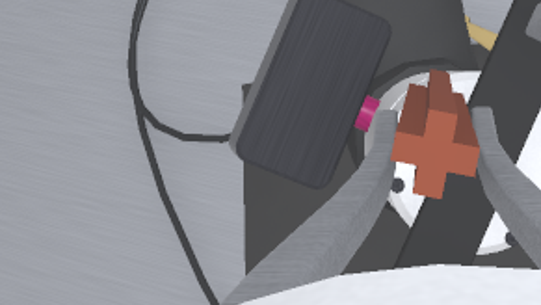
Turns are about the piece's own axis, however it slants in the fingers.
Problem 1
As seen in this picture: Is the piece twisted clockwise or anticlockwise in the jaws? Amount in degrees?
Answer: clockwise, 13°
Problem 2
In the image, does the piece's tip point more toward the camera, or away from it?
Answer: away
